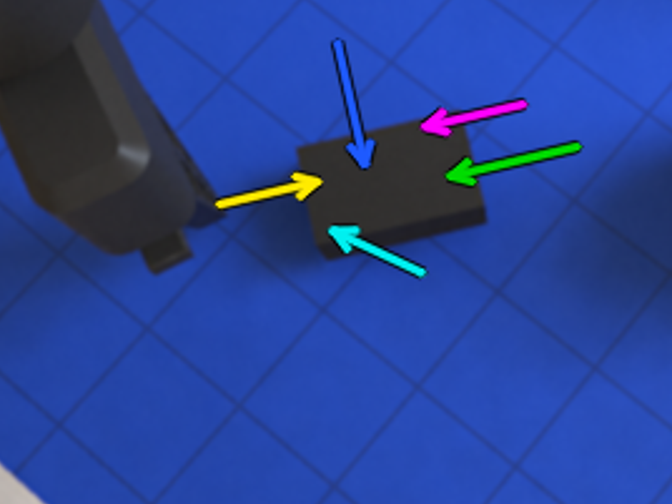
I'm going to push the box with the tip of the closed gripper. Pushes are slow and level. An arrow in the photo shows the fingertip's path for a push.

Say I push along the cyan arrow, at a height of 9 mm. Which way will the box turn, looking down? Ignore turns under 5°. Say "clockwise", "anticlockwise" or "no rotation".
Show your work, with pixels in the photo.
The push goes from (421, 272) to (333, 231).
In the photo, it goes mostly left.
The center of mass is at (393, 186).
The push's line passes below the center of mass.
Pushing left, below the center of mass, turns it clockwise.
Answer: clockwise
